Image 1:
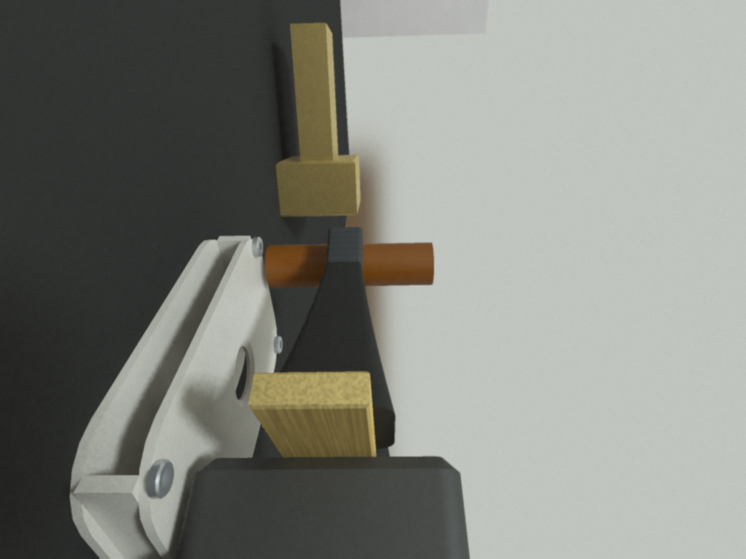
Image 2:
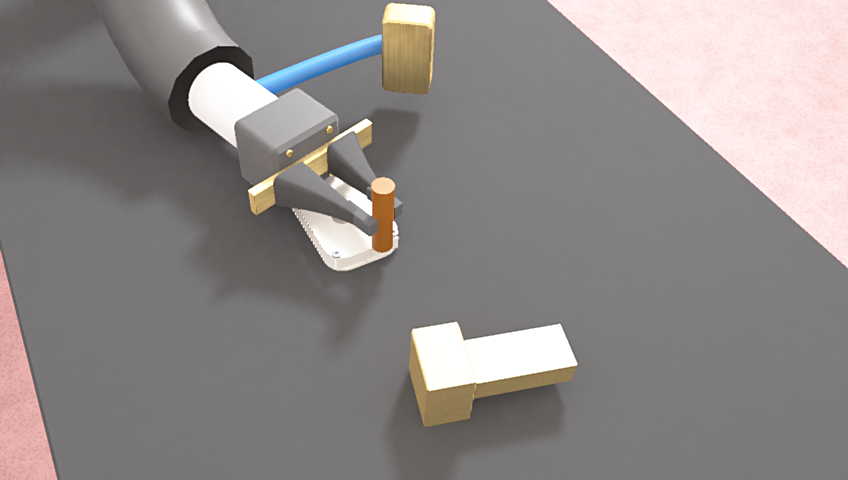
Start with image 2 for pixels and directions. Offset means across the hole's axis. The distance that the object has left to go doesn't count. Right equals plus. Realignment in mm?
-26 mm
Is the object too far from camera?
No
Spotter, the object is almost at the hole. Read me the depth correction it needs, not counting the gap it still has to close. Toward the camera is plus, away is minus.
-29 mm
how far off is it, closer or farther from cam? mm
closer, 29 mm
